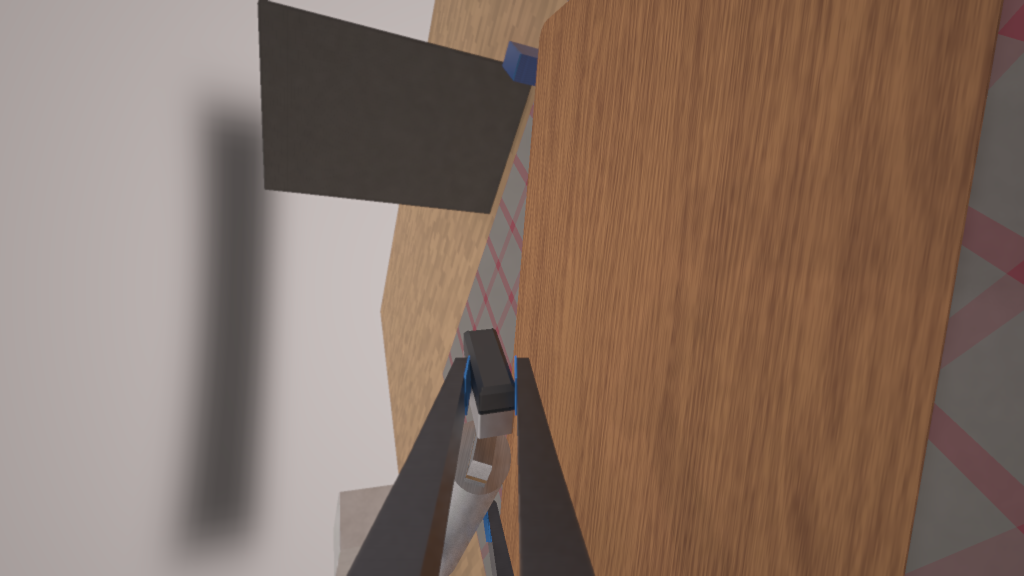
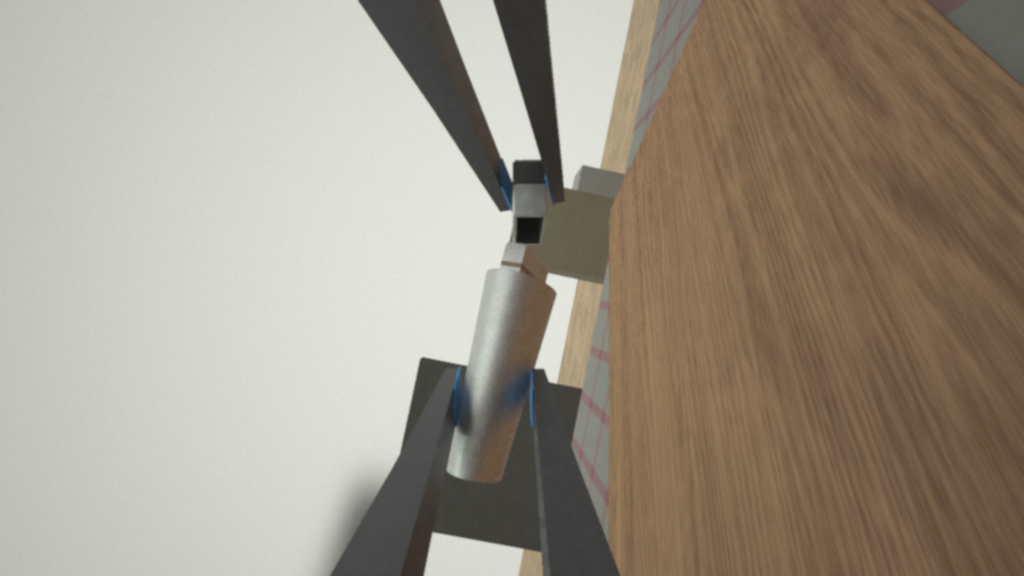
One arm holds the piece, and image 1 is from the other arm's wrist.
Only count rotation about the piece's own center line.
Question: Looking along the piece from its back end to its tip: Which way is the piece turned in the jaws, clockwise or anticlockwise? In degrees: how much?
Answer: Anticlockwise, 20 degrees
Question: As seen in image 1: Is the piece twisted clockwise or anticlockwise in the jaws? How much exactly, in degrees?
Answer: Clockwise, 20 degrees
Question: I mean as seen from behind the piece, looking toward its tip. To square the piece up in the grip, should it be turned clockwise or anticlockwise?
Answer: Clockwise
